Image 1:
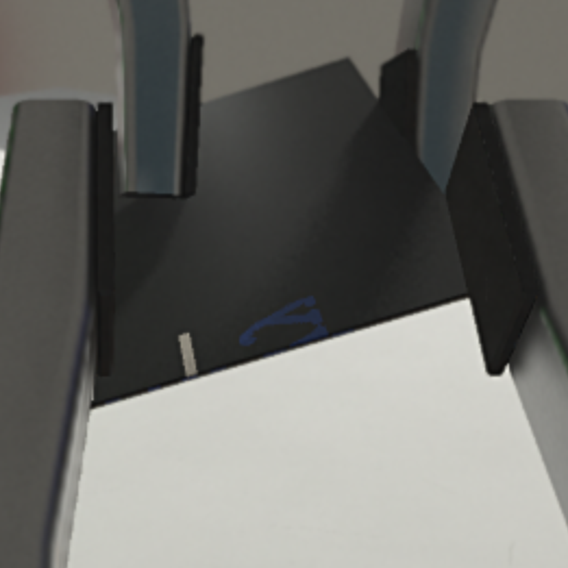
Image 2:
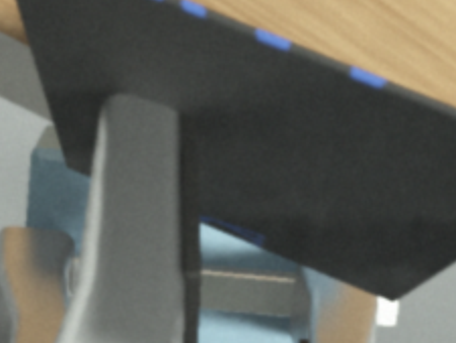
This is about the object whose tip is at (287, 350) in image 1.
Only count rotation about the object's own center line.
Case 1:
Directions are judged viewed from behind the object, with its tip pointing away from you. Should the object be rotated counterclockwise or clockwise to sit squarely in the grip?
Counterclockwise
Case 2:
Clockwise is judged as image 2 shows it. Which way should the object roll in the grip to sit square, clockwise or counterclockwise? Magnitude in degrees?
Counterclockwise, 23°
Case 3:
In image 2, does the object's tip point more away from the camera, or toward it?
Away
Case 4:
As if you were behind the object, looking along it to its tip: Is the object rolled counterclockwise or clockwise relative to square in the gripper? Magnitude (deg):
Clockwise, 23°
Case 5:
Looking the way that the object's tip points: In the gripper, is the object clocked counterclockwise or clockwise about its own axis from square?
Clockwise
